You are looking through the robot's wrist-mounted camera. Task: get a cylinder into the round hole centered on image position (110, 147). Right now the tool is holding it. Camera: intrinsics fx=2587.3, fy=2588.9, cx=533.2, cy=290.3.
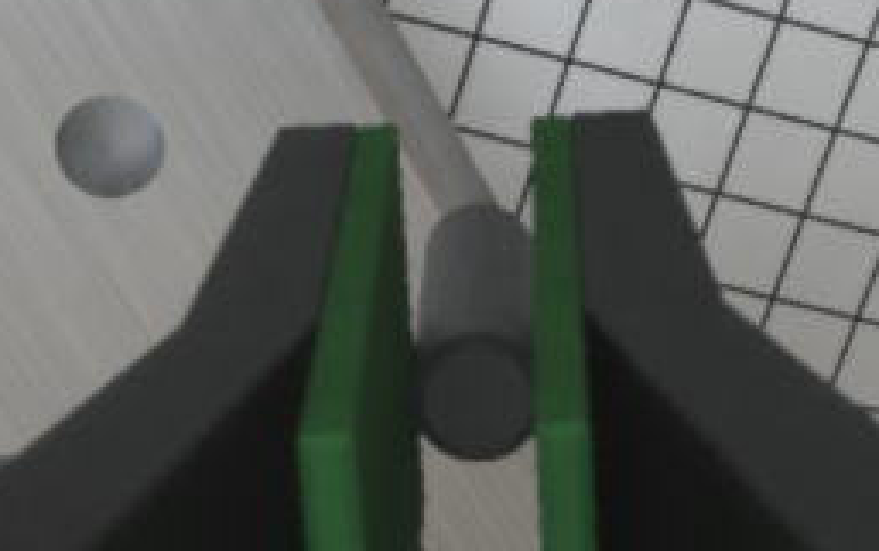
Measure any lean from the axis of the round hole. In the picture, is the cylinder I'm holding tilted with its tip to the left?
No
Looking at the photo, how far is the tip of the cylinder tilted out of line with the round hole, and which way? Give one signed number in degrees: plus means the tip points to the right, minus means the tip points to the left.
6°
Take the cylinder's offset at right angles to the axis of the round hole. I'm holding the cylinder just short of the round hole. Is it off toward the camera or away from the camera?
It's off away from the camera.
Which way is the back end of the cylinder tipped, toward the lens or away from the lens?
Toward the lens
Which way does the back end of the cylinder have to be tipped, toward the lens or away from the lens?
Away from the lens
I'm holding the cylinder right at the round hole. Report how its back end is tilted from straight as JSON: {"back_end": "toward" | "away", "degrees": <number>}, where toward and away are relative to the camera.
{"back_end": "toward", "degrees": 11}
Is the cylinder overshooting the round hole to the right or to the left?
right
